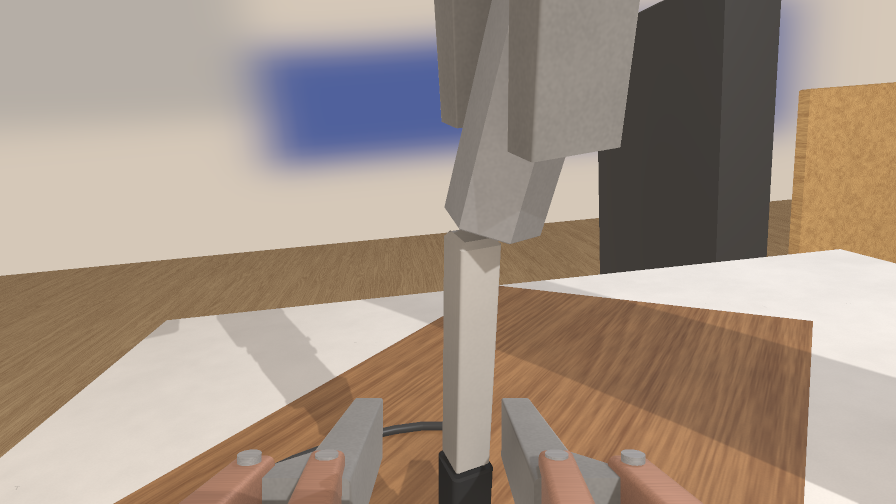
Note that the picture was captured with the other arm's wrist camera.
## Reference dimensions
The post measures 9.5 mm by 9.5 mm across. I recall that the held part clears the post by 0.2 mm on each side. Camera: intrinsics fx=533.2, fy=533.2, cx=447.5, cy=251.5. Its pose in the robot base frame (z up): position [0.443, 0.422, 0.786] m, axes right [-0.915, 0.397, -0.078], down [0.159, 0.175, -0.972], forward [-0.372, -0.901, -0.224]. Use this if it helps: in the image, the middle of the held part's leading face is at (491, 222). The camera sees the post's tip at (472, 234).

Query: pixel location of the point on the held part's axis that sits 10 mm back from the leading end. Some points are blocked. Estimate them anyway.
(503, 177)
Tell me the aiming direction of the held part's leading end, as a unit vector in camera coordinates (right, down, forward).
[-0.21, 0.88, 0.42]
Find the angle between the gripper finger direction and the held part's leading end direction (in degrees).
15
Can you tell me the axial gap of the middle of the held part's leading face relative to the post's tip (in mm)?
3.1
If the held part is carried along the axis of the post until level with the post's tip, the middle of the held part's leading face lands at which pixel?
(490, 236)
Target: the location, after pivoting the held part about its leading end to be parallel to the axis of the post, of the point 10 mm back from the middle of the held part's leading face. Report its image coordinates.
(493, 176)
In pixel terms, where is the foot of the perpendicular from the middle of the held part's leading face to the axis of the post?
(472, 220)
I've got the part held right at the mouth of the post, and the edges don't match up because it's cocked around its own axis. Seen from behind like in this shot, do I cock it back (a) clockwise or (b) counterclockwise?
a
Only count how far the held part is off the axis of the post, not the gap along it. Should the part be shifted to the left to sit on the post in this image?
Yes
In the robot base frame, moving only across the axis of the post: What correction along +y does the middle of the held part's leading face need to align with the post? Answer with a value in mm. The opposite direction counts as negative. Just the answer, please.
-2.5
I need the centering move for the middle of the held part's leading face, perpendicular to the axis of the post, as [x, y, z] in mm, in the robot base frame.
[3.2, -2.5, 0.5]
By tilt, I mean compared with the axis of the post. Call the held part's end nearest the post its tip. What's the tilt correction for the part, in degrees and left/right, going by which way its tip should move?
12° right
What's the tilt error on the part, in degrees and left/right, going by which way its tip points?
12° left
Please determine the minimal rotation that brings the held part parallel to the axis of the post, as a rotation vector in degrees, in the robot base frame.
[5, 10, -2]
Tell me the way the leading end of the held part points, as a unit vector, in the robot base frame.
[0.18, -0.30, -0.94]
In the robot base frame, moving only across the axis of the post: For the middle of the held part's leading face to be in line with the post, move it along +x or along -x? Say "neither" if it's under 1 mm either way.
+x
